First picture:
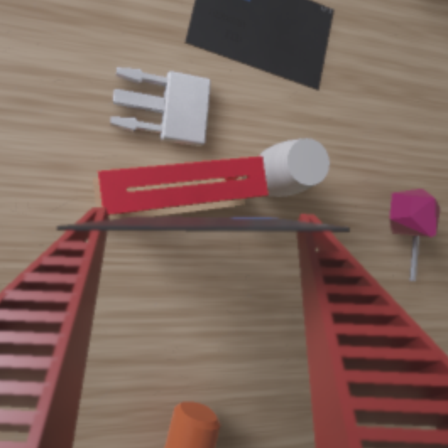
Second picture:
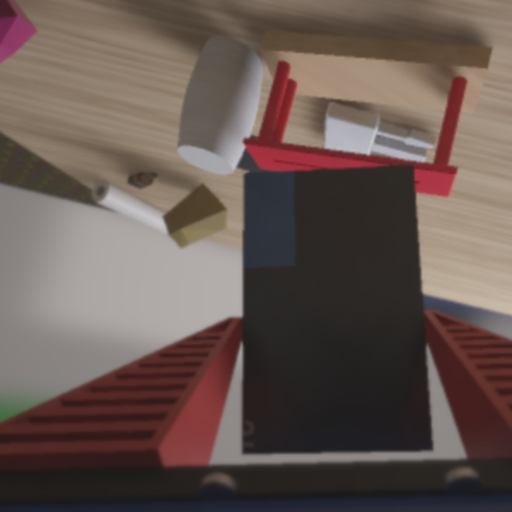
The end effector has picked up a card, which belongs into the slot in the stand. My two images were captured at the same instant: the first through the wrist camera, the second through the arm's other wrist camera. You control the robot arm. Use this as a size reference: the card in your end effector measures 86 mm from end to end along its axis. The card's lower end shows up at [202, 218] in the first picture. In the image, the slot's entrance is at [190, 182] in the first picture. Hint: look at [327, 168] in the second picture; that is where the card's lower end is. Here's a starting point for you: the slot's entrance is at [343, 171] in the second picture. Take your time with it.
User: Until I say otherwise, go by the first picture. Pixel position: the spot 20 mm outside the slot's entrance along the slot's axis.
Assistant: [203, 176]
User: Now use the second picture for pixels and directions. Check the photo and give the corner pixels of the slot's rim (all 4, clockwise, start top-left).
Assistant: [273, 159], [417, 181], [417, 183], [275, 161]
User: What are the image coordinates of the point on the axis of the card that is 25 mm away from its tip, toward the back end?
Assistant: [330, 244]
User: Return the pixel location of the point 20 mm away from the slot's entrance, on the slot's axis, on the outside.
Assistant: [329, 224]
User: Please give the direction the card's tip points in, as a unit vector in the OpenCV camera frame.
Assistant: [-0.03, -0.99, 0.15]
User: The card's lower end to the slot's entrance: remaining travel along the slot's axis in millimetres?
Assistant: 7.4 mm
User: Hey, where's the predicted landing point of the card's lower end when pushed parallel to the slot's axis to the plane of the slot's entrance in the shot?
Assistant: [333, 147]
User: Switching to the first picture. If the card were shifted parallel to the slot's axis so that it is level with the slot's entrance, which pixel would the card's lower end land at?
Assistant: [197, 218]
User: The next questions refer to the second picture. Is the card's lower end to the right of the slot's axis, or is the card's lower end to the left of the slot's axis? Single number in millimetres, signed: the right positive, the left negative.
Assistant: -5.2
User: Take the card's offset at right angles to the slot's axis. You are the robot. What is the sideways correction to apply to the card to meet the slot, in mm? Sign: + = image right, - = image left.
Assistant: +5.2 mm
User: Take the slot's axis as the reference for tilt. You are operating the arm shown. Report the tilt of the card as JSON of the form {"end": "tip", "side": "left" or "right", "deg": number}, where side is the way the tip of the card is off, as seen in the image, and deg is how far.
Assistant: {"end": "tip", "side": "left", "deg": 15}
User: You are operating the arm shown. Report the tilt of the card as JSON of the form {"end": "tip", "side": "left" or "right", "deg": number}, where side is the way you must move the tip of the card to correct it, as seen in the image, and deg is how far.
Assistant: {"end": "tip", "side": "right", "deg": 15}
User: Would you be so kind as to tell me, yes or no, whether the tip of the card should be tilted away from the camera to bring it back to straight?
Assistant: No
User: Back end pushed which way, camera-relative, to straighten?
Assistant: Away from the camera.
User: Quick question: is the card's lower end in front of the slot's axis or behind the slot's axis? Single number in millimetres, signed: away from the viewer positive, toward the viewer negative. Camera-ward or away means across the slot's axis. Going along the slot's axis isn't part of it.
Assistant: -14.9
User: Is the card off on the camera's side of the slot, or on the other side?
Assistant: the camera's side
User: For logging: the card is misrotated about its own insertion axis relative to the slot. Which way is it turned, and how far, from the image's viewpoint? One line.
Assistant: clockwise 8 degrees
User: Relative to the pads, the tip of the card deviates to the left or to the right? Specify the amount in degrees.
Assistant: 0 degrees
